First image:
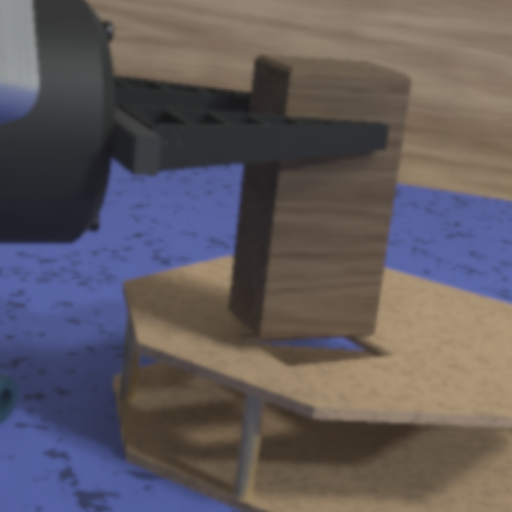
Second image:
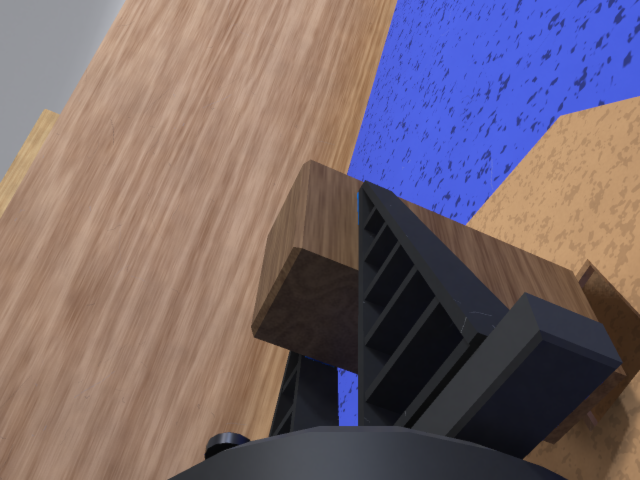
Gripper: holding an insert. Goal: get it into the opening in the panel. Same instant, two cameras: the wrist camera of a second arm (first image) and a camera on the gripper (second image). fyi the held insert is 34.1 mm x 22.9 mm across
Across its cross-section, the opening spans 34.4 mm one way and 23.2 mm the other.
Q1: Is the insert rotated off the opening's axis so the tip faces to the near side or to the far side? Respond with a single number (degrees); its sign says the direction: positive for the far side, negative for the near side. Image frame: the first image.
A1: +1.2
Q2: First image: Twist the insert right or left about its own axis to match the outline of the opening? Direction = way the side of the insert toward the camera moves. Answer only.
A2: Right
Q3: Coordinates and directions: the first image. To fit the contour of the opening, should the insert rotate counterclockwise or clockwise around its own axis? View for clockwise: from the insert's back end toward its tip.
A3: Counterclockwise
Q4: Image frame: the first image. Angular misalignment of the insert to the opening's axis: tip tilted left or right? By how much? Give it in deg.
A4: 0.8° right
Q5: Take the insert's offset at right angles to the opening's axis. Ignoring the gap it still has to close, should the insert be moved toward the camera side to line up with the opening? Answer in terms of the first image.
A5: Yes
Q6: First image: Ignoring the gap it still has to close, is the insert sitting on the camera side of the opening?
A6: No
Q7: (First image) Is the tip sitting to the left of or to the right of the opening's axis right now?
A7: Left
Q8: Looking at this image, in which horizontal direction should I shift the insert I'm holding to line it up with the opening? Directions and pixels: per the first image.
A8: To the right.
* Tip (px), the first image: (300, 325)
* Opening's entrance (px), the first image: (316, 344)
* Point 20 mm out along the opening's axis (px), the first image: (327, 274)
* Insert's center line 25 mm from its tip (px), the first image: (311, 237)
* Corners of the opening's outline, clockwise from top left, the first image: (241, 335), (341, 326), (391, 354), (288, 364)
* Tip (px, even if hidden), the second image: (568, 354)
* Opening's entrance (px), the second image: (588, 338)
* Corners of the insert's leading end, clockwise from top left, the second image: (575, 279), (625, 377), (560, 438), (524, 336)
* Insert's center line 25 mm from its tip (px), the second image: (473, 317)
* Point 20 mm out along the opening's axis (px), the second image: (514, 307)
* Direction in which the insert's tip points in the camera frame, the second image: [0.91, 0.36, 0.20]
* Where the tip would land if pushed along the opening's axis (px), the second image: (584, 360)
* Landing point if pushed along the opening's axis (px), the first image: (298, 340)
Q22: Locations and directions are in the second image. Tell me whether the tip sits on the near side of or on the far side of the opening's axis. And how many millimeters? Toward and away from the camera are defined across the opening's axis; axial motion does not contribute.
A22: 1 mm to the near side
